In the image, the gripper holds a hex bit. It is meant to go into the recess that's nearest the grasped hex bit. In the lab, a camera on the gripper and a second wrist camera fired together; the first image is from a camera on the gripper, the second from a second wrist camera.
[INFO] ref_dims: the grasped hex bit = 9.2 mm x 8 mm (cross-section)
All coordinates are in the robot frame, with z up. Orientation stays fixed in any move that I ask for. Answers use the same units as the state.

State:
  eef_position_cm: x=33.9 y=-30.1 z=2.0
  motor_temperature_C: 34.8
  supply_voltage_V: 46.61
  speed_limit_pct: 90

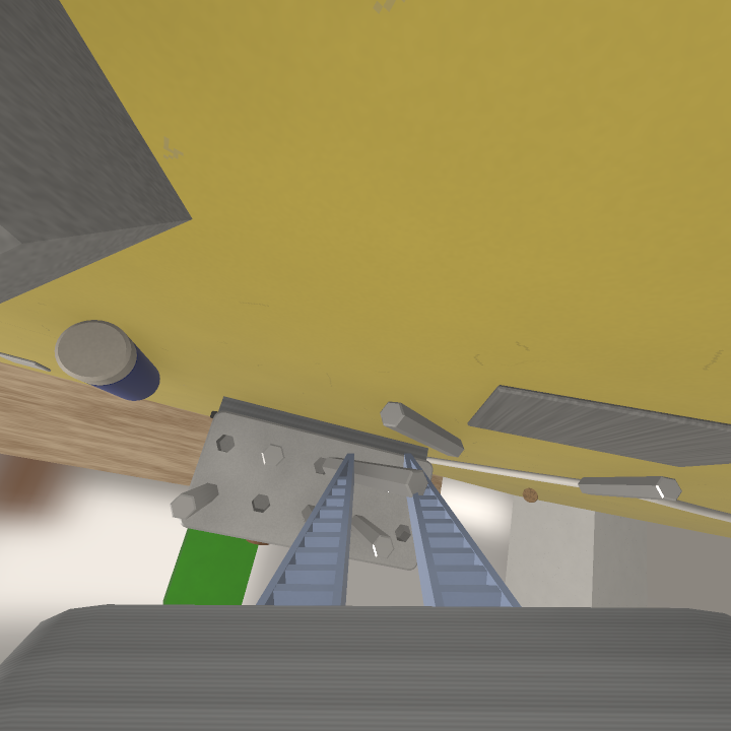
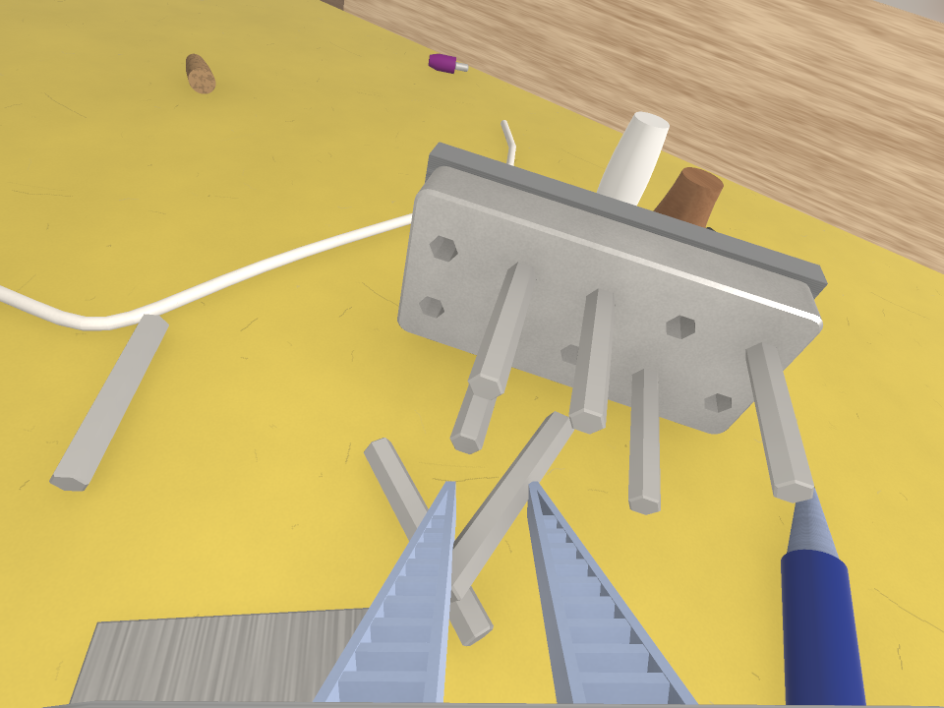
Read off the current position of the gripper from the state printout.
x=33.9 y=-30.1 z=2.0
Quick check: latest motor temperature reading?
34.8 C
